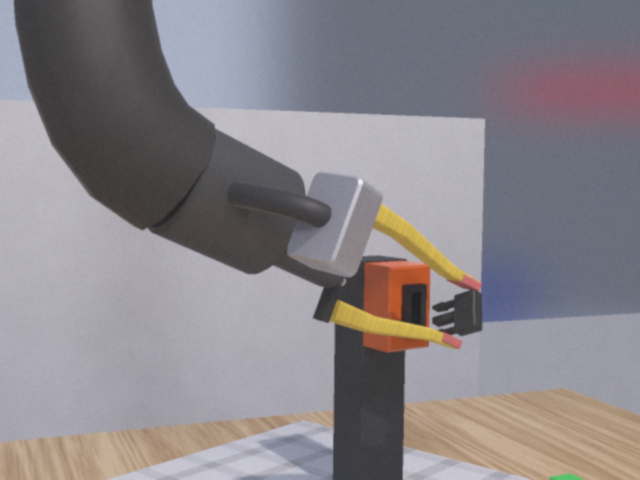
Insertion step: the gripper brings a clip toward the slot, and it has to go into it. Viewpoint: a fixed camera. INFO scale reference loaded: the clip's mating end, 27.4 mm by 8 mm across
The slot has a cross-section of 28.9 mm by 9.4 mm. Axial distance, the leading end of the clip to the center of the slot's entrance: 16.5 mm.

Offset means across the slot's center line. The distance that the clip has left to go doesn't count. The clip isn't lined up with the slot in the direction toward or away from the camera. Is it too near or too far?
Too far

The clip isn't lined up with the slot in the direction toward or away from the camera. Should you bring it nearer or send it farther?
Nearer

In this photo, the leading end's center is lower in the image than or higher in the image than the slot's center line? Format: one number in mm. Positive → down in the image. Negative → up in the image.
6

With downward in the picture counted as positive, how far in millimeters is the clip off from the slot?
+6 mm

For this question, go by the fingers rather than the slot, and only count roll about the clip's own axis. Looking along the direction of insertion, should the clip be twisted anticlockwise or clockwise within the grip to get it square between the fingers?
anticlockwise

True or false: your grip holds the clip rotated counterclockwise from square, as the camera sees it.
False

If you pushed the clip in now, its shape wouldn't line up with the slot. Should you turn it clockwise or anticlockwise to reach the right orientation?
Turn it anticlockwise.

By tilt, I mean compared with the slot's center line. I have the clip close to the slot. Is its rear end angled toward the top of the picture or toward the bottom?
Top

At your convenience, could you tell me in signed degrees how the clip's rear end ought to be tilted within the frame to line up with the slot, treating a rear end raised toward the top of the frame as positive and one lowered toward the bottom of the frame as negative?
-24°

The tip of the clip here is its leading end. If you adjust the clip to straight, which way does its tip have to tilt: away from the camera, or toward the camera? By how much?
Away from the camera, 11 degrees

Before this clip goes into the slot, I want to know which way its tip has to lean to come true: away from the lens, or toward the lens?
Away from the lens

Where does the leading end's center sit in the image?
[434, 322]

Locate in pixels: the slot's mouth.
[416, 310]

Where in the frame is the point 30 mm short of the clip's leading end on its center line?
[468, 312]

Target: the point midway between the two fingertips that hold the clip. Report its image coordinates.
[462, 314]

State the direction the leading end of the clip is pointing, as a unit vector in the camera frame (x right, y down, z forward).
[-0.72, 0.30, 0.62]

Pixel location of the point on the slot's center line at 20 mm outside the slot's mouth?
[433, 314]

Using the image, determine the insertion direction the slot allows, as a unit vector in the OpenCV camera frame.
[-0.55, -0.06, 0.83]

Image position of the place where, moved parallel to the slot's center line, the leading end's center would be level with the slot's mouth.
[420, 319]

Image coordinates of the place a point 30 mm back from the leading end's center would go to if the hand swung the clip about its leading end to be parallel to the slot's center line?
[462, 328]
